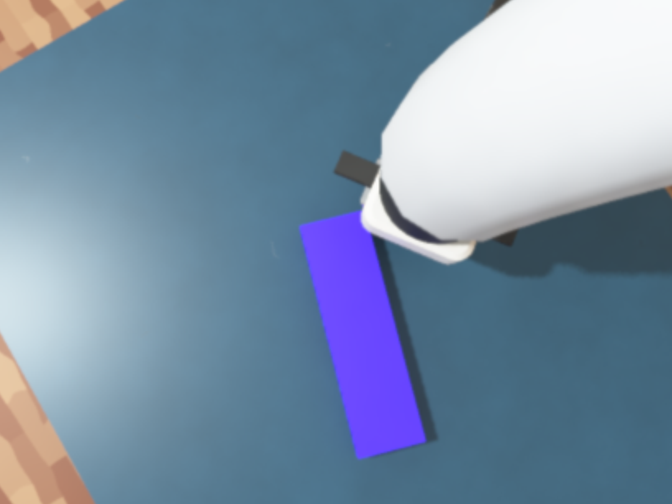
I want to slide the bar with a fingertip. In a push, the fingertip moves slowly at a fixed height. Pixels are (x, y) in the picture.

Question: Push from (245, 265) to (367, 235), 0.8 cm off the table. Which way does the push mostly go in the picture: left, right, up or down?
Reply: right

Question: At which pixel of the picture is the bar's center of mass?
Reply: (360, 331)

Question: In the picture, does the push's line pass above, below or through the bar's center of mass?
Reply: Above it

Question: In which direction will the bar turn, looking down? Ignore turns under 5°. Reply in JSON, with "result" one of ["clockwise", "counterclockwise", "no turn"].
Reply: {"result": "clockwise"}
